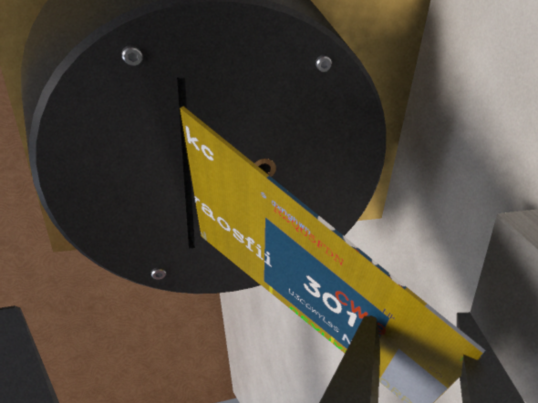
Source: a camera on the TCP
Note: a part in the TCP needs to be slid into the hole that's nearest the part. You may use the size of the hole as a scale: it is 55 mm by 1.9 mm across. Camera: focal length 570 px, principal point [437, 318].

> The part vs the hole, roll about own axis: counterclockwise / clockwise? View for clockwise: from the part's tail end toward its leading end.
Counterclockwise
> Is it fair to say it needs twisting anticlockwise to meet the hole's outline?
No
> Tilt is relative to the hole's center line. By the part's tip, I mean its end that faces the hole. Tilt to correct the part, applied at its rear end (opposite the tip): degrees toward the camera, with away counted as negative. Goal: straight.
22°
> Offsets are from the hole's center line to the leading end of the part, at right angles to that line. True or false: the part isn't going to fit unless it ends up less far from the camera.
False
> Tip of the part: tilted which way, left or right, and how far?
28° to the left
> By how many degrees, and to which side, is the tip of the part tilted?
28° to the left
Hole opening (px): [187, 173]
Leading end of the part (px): [193, 181]
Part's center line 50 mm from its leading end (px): [340, 300]
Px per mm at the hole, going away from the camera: 3.1
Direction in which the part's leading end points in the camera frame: [-0.78, -0.63, 0.04]
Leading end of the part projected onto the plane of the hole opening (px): [183, 156]
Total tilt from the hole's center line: 35°
